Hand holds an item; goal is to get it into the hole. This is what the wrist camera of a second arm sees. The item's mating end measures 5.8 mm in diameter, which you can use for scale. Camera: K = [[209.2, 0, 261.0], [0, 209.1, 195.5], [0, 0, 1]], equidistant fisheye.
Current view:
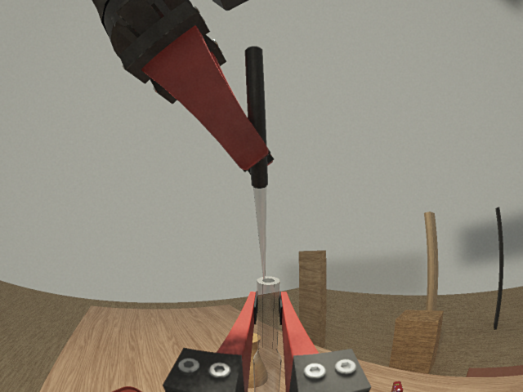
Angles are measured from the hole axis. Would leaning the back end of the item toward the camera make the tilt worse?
Yes
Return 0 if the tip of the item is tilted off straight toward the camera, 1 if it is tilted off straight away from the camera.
1
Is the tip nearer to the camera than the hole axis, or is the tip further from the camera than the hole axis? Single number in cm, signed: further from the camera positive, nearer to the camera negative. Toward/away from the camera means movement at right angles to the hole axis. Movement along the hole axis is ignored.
-0.8
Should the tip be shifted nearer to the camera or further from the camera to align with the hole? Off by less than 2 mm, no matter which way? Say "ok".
Further
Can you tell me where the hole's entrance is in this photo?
(268, 280)
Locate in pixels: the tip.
(264, 278)
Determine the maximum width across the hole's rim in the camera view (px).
12 px
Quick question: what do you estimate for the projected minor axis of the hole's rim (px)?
4 px
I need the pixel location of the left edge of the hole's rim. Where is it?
(262, 280)
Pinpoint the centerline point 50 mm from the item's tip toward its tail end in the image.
(260, 191)
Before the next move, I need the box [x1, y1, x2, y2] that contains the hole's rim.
[262, 278, 274, 282]
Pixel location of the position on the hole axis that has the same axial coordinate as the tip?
(268, 273)
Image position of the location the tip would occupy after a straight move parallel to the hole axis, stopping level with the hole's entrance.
(264, 285)
